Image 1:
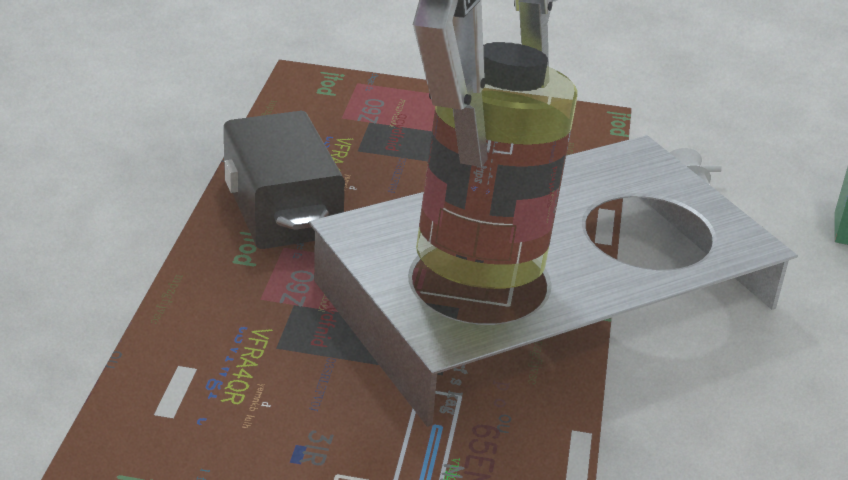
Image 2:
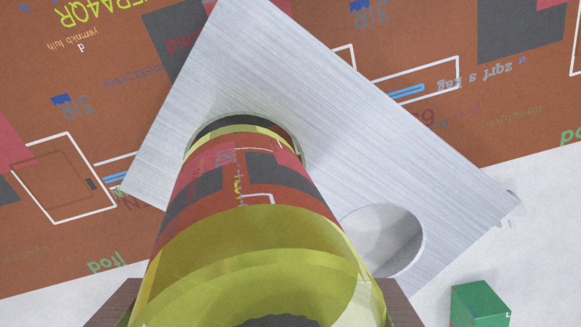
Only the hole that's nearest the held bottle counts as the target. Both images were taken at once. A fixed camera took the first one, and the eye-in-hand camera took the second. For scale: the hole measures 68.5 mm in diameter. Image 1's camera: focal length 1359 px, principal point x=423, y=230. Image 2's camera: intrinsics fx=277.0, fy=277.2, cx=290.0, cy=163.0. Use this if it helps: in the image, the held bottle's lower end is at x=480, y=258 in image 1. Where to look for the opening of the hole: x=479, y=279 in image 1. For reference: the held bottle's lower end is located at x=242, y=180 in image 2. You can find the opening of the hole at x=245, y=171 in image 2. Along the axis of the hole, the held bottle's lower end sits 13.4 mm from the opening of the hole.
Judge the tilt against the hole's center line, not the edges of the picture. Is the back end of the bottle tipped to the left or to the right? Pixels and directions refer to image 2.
right
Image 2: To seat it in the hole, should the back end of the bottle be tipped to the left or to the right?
left
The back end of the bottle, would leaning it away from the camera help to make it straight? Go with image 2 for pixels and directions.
Yes
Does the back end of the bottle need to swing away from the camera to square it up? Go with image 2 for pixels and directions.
Yes
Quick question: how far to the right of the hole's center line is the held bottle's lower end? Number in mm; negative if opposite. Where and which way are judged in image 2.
-1
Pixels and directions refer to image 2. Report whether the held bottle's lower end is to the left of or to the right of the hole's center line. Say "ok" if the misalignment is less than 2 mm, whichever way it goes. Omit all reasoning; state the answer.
ok
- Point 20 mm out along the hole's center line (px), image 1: x=483, y=247
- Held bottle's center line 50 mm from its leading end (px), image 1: x=495, y=167
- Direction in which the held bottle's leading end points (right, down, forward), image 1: [-0.12, 0.89, 0.45]
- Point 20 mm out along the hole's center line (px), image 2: x=242, y=187
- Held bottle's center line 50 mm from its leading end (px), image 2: x=250, y=239
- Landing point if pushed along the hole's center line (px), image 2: x=244, y=170
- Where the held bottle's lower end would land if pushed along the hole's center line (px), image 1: x=478, y=279
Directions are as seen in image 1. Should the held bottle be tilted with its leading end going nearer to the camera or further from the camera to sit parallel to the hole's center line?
Further
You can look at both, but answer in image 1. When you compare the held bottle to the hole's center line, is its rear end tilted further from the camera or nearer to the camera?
Further
